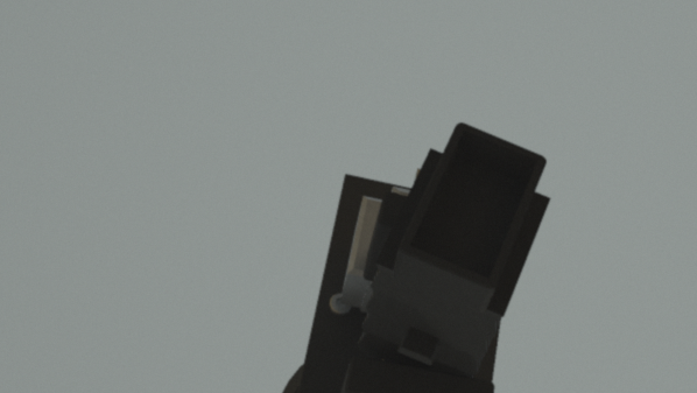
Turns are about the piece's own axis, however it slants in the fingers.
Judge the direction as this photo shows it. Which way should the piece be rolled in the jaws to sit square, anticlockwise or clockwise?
Anticlockwise
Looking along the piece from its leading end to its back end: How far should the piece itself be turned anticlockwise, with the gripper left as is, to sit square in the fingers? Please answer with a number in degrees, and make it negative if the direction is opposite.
+13
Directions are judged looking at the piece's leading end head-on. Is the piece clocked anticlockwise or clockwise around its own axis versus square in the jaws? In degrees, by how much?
Clockwise, 13°
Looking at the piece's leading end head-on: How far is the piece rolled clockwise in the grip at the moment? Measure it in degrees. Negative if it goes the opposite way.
+13
